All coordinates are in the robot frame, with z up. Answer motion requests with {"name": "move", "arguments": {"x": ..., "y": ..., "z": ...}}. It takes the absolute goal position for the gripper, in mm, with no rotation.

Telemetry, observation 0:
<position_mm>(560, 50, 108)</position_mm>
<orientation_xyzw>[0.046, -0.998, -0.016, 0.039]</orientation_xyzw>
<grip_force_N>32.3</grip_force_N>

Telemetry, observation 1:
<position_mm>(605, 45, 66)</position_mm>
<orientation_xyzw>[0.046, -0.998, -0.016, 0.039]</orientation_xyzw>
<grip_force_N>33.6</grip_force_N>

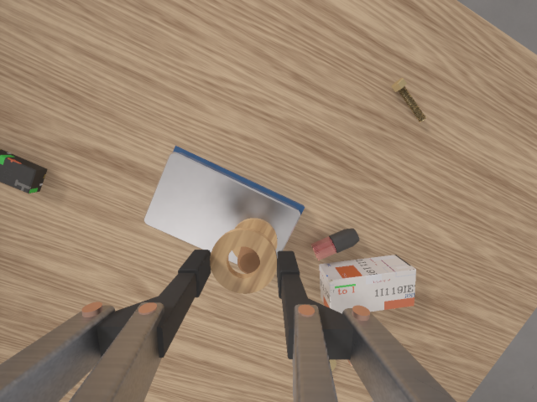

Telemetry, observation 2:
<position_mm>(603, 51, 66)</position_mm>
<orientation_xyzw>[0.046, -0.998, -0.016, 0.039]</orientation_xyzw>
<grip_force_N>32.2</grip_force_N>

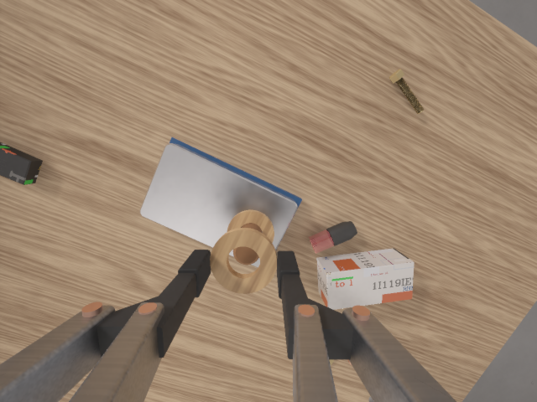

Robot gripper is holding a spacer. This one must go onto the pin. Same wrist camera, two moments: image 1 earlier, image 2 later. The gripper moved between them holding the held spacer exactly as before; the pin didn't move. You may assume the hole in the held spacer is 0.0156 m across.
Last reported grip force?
32.2 N
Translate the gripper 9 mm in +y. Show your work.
Now at (603, 51, 66)
Move by (0, 9, 0)
x: 603 + 0 = 603
y: 51 + 9 = 60
z: 66 + 0 = 66
Final answer: {"name": "move", "arguments": {"x": 603, "y": 60, "z": 66}}
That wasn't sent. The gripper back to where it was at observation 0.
{"name": "move", "arguments": {"x": 560, "y": 50, "z": 108}}
